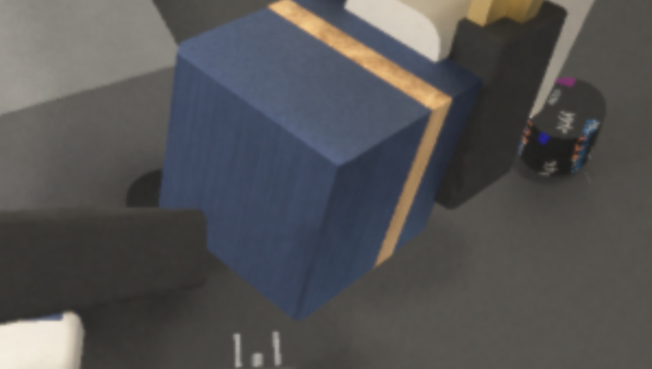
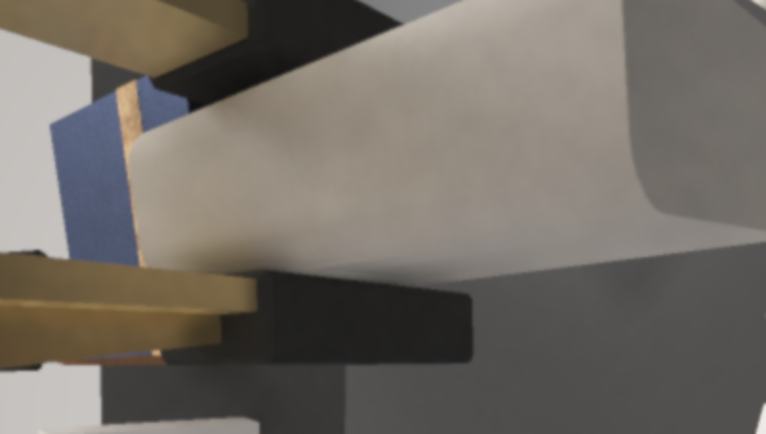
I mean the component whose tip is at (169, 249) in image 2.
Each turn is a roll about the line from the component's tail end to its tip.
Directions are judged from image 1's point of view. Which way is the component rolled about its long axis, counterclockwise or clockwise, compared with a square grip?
Clockwise

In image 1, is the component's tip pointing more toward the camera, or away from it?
Toward

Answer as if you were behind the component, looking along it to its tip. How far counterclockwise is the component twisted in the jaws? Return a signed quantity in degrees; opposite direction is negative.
5
